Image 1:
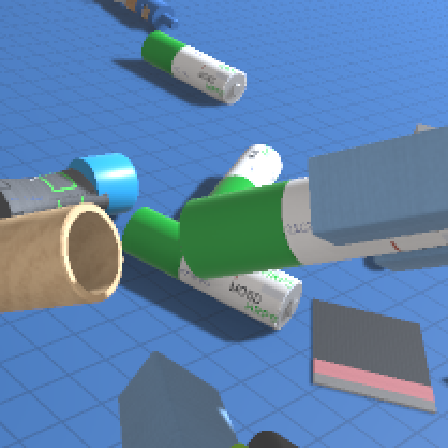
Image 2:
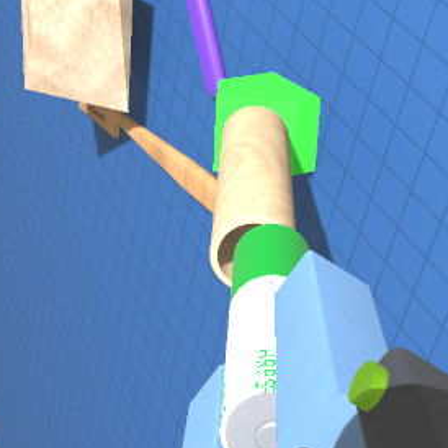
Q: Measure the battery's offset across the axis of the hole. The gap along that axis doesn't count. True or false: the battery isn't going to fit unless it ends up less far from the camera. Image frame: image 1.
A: True
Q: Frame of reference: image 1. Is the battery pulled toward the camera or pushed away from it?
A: pushed
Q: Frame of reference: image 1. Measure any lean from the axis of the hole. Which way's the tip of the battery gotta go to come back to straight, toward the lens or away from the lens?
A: Away
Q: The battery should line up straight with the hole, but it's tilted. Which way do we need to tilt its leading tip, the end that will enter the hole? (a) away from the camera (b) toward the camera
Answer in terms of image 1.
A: a
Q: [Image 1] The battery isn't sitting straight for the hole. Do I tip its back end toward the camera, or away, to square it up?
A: Toward
